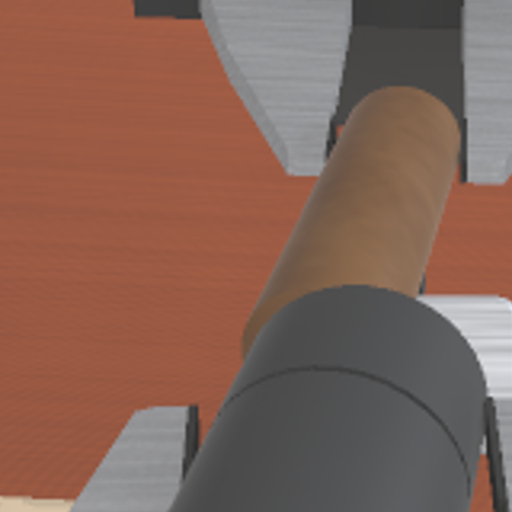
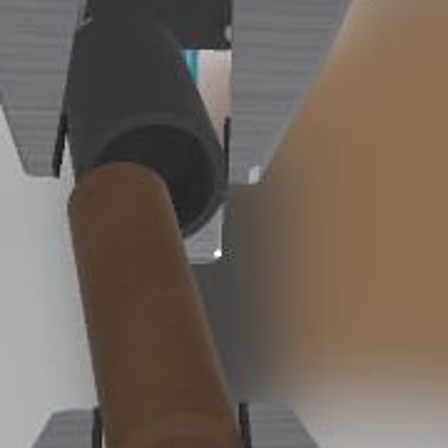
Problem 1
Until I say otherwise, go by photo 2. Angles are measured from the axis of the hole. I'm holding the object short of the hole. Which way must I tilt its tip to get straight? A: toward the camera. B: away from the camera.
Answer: B

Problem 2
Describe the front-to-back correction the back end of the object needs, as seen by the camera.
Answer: Leaning toward the camera

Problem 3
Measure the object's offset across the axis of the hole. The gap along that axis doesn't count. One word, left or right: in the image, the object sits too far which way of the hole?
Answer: left

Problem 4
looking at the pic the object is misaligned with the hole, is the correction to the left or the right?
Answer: to the right

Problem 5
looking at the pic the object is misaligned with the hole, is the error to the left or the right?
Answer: to the left
